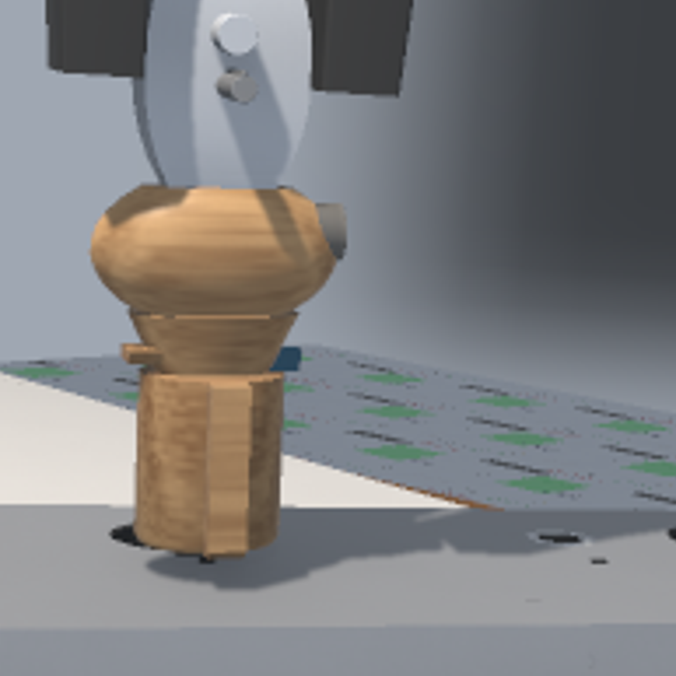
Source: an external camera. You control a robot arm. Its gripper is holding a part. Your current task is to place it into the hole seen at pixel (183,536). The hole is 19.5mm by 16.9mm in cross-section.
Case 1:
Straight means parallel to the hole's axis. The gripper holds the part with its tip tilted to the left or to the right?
The tip is tilted to the right.

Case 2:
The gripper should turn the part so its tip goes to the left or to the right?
So the tip goes to the left.

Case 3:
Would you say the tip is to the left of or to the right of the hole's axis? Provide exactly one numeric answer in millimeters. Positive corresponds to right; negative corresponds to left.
3

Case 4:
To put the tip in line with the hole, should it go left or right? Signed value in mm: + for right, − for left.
-3

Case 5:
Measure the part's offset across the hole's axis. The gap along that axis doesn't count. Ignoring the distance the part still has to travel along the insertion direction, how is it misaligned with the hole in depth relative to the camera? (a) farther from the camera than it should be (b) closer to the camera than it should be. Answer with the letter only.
b

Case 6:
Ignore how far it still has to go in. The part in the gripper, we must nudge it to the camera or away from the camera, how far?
Away from the camera, 18 mm.
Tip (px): [206, 537]
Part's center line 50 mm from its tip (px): [221, 97]
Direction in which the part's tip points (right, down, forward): [-0.05, 0.99, 0.10]
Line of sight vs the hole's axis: 78°

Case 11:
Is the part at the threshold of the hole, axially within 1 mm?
No
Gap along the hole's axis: 4 mm
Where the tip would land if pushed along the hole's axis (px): [204, 571]
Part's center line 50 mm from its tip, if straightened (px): [236, 97]
